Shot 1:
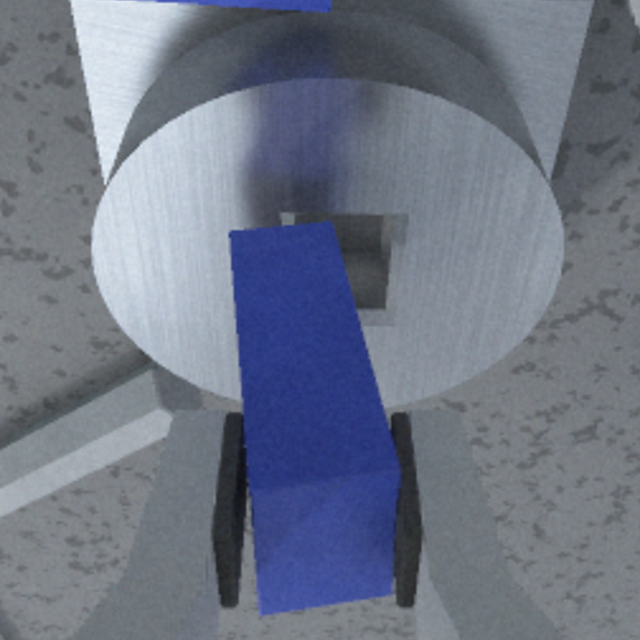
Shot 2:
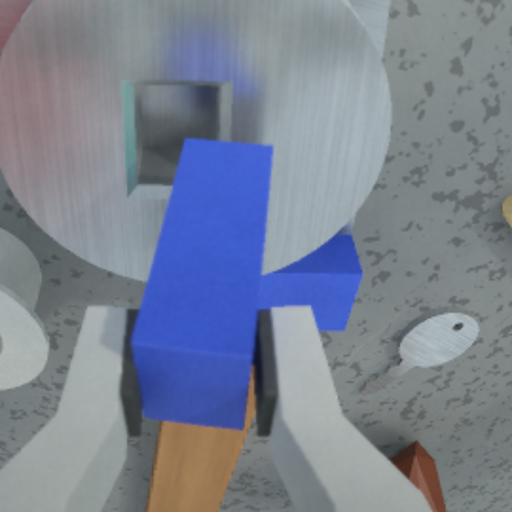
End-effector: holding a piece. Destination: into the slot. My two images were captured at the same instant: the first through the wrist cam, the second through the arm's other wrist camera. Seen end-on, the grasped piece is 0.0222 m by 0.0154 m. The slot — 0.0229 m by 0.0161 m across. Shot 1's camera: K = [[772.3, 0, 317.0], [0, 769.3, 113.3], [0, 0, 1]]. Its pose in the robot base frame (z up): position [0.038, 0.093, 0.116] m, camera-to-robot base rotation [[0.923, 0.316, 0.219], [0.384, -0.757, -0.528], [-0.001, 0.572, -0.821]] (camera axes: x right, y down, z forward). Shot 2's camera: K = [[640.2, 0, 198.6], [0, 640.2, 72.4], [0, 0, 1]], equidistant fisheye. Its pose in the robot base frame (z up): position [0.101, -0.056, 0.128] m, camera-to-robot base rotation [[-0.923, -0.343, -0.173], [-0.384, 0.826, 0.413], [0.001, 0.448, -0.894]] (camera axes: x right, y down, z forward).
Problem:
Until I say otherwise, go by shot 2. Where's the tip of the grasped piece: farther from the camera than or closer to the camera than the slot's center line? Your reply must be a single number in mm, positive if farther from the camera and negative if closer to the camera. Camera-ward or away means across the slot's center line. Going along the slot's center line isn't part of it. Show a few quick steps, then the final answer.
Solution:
Shot 2: tip at (228, 187), slot at (176, 143)
Shot 1: tip at (282, 282), slot at (342, 273)
Let g be the gap along the axis, d the offset away from shot 2's camera, and s the offset to the right in shot 2
s ≈ 9.5 mm
In shot 2 it looks 7.6 mm out along the axis: 0.54 g + 0.84 d - 0.06 s = 7.6
In shot 1 it looks 1.1 mm out along the axis: 0.73 g - 0.69 d - 0.02 s = 1.1
Solving: g = 6.8 mm, d = 5.3 mm
=> 5.3
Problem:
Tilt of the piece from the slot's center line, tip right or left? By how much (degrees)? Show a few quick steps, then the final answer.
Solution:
Tip at (228, 187)
30 mm back along its center line: (205, 318)
If it were straight, that would be at (235, 307)
The difference has a component of 30.0 px left
At about 6.68 px/mm, that's 30.0 / 6.68 = 4.5 mm
Its rear end leans asin(4.5 / 30) = 9° that way, so its tip points right
=> 9 deg right
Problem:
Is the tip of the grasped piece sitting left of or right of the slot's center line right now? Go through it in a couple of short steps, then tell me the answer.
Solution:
Tip at (228, 187), slot at (176, 143)
Gap along the axis ≈ 6.9 mm
Pushed straight in, it lands at (226, 166)
Its miss has a component of 49.6 px right
Scale that way ≈ 5.22 px/mm
Offset = 49.6 / 5.22 = 9.5 mm
=> right
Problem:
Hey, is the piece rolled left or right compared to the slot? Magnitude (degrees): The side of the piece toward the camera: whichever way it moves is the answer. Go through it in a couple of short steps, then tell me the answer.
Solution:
Across its tip, its midline runs from (187, 183) to (269, 190)
Matched to the slot, that would run from (187, 183) to (269, 191)
So it's rolled about 1° left
=> 1 deg left
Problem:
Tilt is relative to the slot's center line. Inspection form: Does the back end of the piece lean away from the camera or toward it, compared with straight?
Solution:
The back end leans 6° away from the camera.
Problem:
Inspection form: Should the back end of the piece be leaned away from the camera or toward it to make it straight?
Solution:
The back end should be leaned 6° toward the camera.
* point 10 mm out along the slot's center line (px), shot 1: (344, 320)
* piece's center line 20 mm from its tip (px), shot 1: (299, 381)
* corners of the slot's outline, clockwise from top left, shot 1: (293, 222), (395, 223), (386, 319), (294, 318)
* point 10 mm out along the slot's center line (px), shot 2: (175, 174)
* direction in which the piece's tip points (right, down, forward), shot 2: [0.15, -0.54, 0.83]
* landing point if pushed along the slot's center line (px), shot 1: (284, 250)
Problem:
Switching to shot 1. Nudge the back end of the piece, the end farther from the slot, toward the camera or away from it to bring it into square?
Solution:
Away from it
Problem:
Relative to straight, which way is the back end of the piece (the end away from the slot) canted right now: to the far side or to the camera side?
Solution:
Camera side
